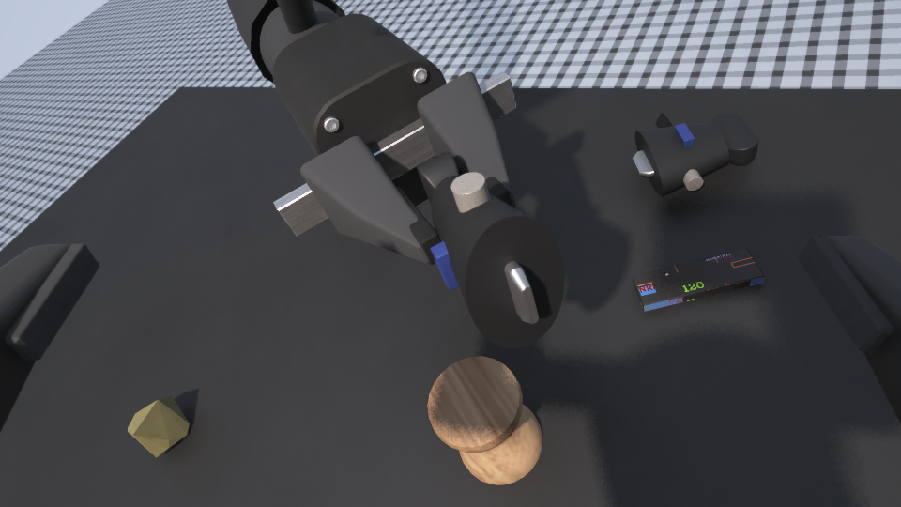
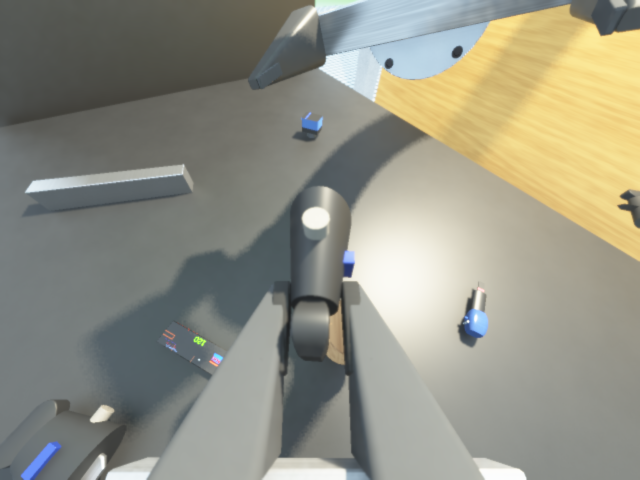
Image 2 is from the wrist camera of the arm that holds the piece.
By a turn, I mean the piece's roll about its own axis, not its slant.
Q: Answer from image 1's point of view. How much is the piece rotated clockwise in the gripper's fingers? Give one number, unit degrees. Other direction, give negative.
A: +3
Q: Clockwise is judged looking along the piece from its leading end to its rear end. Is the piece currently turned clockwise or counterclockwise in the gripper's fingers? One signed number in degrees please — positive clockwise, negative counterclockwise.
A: +3
